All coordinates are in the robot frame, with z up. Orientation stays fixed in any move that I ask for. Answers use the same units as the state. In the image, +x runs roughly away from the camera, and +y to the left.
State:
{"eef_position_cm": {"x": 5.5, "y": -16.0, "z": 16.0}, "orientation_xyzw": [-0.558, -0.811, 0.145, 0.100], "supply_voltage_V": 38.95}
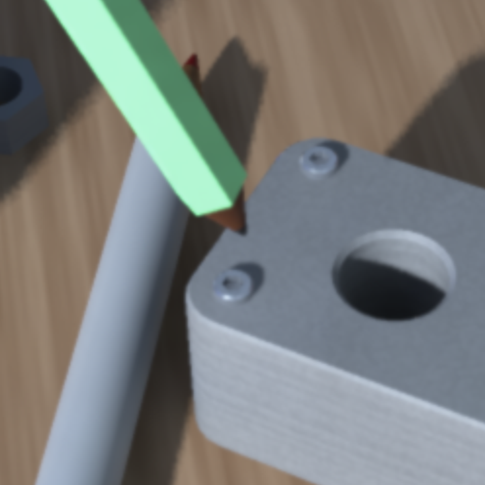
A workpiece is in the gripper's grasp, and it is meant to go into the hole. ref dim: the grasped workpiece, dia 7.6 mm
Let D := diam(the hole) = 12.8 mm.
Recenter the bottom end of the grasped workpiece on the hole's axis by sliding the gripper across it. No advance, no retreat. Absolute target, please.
{"x": 6.1, "y": -17.7, "z": 16.0}

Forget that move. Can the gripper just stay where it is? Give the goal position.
{"x": 5.5, "y": -16.0, "z": 16.0}
